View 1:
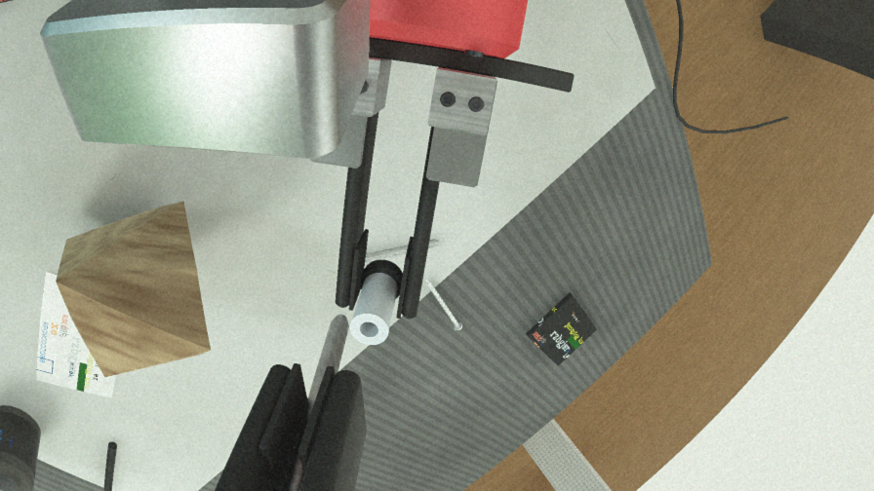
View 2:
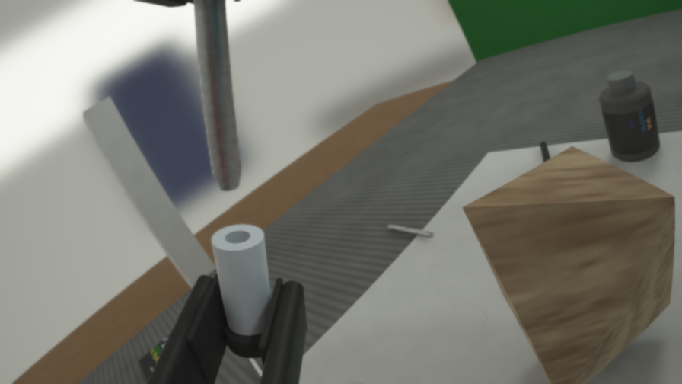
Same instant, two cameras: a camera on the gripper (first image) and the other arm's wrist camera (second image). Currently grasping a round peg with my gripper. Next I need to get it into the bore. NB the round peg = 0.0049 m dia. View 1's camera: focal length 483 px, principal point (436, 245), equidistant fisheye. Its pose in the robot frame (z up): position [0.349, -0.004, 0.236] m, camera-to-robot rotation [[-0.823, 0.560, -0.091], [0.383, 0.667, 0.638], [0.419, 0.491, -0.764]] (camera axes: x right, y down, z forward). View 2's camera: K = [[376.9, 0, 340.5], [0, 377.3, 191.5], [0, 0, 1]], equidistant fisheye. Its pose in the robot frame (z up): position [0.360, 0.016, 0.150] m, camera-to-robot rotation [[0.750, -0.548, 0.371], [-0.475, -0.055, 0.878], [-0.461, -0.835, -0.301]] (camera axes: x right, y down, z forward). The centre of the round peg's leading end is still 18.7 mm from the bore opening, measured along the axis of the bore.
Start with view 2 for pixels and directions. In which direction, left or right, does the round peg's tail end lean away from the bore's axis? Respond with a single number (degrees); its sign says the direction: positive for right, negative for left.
-2
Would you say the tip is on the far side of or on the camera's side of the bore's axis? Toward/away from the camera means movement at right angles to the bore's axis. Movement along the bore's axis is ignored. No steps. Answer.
camera's side
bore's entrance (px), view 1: (369, 329)
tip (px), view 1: (341, 319)
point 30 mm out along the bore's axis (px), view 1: (351, 397)
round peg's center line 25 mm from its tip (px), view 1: (323, 384)
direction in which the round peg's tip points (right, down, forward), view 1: [0.00, -0.45, 0.89]
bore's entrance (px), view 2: (237, 236)
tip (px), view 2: (229, 187)
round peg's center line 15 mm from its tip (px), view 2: (217, 97)
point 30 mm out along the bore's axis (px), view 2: (224, 104)
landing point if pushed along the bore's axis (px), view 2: (242, 280)
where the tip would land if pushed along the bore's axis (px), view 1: (354, 282)
